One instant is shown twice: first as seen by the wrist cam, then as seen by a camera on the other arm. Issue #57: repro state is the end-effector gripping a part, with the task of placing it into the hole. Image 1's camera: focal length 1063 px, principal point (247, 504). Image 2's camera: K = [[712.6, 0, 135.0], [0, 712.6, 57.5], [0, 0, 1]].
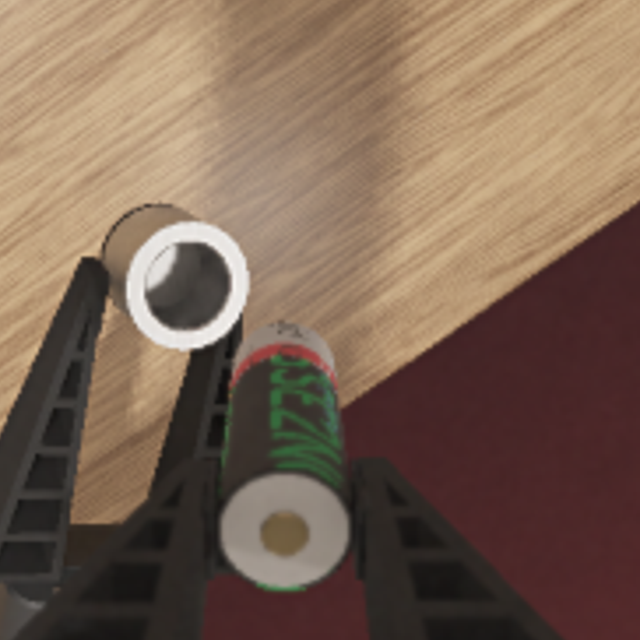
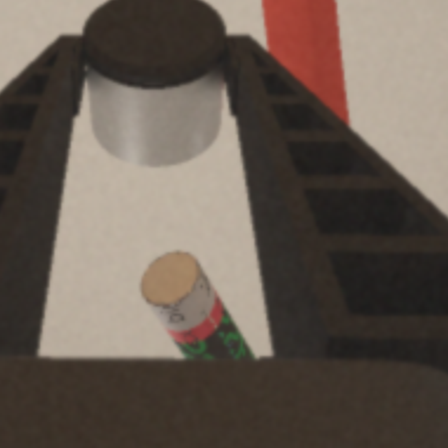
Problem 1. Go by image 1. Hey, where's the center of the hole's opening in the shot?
(188, 287)

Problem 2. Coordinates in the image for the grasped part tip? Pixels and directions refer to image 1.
(283, 370)

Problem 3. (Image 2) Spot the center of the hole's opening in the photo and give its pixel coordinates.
(156, 118)

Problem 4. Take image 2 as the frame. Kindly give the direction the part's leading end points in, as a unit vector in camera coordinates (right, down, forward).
[-0.42, -0.76, -0.50]

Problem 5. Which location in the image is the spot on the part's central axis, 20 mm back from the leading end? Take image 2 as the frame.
(192, 313)

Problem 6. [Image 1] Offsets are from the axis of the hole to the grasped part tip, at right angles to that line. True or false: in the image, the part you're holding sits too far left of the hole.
True

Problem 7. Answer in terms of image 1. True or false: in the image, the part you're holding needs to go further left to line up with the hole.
False

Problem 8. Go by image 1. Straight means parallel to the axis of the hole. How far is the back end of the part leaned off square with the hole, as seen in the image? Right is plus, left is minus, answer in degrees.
-23°

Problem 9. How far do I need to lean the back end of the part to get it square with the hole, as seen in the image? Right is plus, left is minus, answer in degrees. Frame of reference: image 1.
23°

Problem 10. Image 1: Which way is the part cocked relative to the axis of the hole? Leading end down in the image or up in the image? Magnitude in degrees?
1 degree up

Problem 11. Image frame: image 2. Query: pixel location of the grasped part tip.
(169, 277)

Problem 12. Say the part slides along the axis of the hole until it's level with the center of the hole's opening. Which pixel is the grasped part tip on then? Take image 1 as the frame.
(177, 288)

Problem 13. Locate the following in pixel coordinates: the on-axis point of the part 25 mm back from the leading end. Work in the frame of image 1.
(283, 416)

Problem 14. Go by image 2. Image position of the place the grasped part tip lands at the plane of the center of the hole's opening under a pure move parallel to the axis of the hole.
(168, 119)
